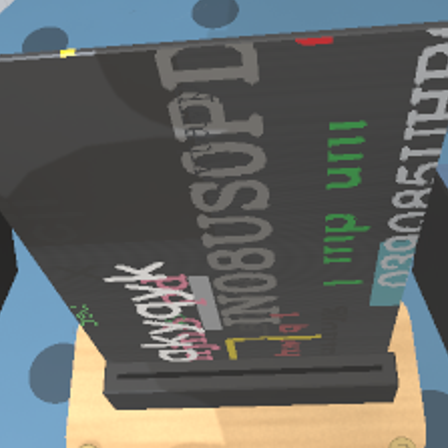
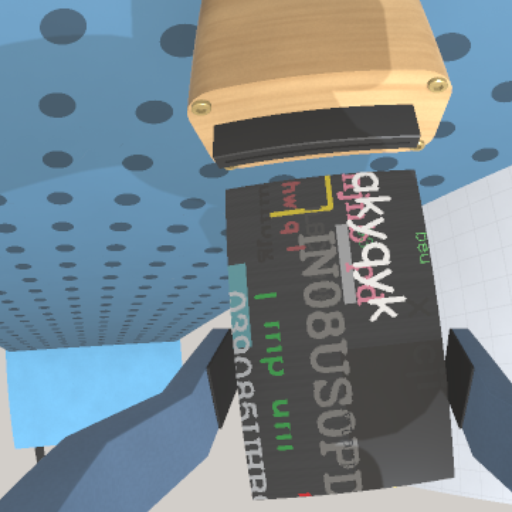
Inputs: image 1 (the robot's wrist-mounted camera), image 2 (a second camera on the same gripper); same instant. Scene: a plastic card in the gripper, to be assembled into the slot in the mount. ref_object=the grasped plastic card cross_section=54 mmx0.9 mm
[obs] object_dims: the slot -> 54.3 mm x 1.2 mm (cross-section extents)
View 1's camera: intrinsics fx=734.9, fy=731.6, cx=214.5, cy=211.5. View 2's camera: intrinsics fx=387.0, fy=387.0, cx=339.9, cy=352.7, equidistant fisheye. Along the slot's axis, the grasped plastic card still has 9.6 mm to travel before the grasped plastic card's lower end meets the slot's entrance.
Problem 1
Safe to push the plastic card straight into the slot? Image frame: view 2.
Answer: Yes. It's lined up and straight, so push it straight in.
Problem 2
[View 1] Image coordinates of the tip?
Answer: (244,356)
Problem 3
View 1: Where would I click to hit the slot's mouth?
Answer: (247,372)
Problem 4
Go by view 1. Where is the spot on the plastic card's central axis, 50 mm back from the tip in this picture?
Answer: (217,230)
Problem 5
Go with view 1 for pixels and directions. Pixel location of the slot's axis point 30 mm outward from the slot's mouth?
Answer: (235,315)
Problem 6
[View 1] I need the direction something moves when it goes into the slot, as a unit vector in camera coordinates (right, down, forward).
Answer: [0.11, 0.51, 0.85]
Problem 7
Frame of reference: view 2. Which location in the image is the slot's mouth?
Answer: (317,148)
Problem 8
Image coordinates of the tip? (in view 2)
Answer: (319,176)
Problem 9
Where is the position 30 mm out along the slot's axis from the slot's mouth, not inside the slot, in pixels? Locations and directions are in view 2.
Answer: (327,243)
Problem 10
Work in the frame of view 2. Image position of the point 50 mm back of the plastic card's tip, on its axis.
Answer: (339,354)
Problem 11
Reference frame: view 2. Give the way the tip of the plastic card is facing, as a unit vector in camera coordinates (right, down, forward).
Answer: [-0.11, -0.99, 0.04]
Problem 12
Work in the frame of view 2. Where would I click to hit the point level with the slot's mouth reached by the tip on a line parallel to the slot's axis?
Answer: (316,148)
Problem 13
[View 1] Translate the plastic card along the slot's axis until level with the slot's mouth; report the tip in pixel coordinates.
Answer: (248,372)
